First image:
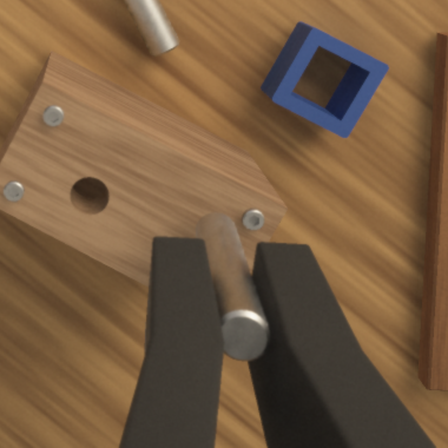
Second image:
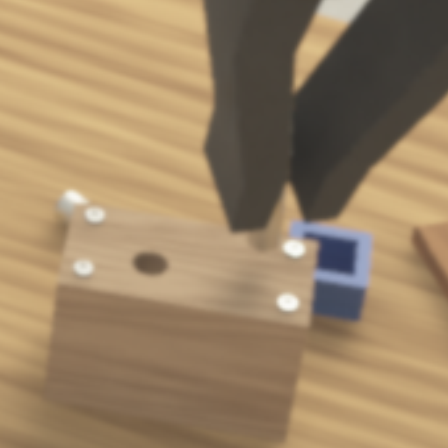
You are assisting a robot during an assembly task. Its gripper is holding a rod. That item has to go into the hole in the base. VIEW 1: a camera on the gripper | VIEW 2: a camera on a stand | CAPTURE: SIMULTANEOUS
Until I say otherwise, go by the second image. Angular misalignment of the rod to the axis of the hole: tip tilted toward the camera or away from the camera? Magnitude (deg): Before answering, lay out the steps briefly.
If it were straight, the rod would be seen about 49° from end-on
It's seen about 47° from end-on
Its rear end leans 49 - 47 = 2° toward the camera, so its tip points away from the camera
Final answer: 2 degrees away
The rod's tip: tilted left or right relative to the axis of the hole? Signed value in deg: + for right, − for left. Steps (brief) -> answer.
Tip at (263, 241)
10 mm back along its center line: (266, 210)
If it were straight, that would be at (268, 209)
The difference has a component of 2.7 px left
At about 4.28 px/mm, that's 2.7 / 4.28 = 0.6 mm
Its rear end leans asin(0.6 / 10) = 3° that way, so its tip points right
Final answer: 3
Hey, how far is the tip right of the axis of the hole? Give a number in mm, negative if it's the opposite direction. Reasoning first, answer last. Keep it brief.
Tip at (263, 241), hole at (150, 263)
Gap along the axis ≈ 5.8 mm
Pushed straight in, it lands at (259, 259)
Its miss has a component of 107.4 px right
Scale that way ≈ 4.21 px/mm
Offset = 107.4 / 4.21 = 25.5 mm
Final answer: 25.5
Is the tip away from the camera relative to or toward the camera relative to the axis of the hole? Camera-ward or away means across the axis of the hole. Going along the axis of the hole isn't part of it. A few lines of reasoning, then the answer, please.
The second image: tip at (263, 241), hole at (150, 263)
The first image: tip at (215, 230), hole at (89, 196)
Let g be the gap along the axis, d the offset away from the second image's camera, and s the offset to the right in the second image
s ≈ 25.5 mm
In the second image it looks 9.4 mm out along the axis: 0.74 g + 0.67 d - 0.02 s = 9.4
In the first image it looks 6.5 mm out along the axis: 0.37 g - 0.82 d + 0.44 s = 6.5
Solving: g = 5.8 mm, d = 8.4 mm
Final answer: Away
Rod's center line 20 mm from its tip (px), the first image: (227, 276)
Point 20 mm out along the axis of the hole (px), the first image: (89, 235)
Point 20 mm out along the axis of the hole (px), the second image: (159, 200)
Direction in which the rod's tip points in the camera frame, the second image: [0.01, 0.79, 0.61]
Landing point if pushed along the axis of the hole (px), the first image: (210, 218)
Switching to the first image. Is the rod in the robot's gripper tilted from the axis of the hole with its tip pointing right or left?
Right
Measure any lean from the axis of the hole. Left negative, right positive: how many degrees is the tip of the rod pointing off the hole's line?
4°
